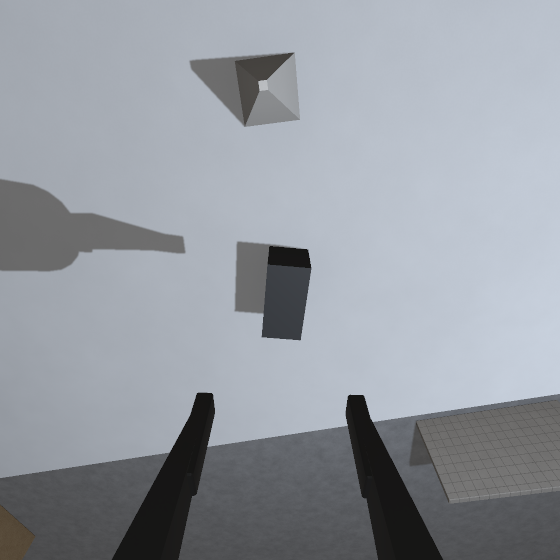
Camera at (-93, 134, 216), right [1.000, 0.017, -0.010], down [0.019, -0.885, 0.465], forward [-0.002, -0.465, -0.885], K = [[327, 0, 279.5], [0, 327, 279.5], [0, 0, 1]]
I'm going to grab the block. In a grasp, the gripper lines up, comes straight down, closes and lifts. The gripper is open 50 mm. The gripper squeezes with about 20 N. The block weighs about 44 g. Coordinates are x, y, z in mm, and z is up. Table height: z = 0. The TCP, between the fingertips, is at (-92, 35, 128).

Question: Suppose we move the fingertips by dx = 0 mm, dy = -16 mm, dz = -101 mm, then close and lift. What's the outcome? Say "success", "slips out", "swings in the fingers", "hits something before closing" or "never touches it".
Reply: success

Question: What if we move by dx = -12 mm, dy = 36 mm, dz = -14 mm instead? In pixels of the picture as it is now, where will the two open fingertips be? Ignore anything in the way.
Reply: (180, 301) and (317, 303)

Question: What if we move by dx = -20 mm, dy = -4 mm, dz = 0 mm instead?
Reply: (163, 408) and (293, 410)

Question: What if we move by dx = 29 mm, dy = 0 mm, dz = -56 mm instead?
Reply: (288, 319) and (382, 320)

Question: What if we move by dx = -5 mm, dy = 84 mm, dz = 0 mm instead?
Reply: (171, 172) and (364, 174)

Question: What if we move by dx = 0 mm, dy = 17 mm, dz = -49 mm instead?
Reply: (230, 297) and (333, 299)

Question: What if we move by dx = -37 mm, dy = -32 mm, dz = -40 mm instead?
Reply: (163, 383) and (257, 384)

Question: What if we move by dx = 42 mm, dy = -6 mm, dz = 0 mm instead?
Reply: (323, 415) and (453, 417)

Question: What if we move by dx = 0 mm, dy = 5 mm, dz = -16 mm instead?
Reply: (220, 362) and (341, 363)
